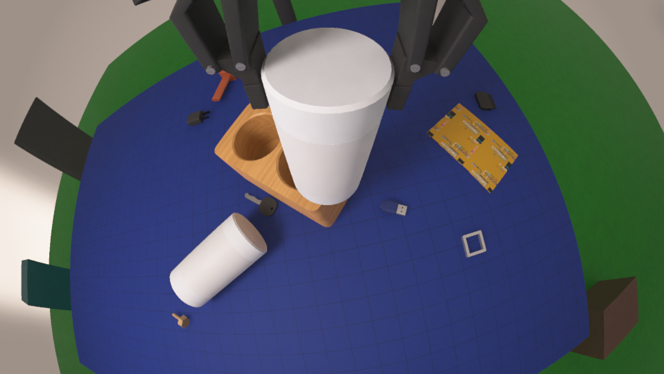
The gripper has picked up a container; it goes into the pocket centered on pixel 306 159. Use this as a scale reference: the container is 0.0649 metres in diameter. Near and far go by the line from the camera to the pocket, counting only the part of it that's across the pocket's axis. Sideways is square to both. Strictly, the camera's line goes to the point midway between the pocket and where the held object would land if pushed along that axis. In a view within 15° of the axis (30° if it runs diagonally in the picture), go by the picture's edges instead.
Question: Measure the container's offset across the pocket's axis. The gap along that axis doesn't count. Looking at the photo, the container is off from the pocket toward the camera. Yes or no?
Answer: Yes
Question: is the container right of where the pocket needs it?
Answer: yes
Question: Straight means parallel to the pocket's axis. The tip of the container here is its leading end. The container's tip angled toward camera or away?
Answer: away
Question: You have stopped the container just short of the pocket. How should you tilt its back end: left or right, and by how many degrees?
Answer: Left, 9°
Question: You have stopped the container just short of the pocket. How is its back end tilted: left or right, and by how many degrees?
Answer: Right, 9°
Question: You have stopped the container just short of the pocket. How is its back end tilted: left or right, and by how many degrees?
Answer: Right, 9°
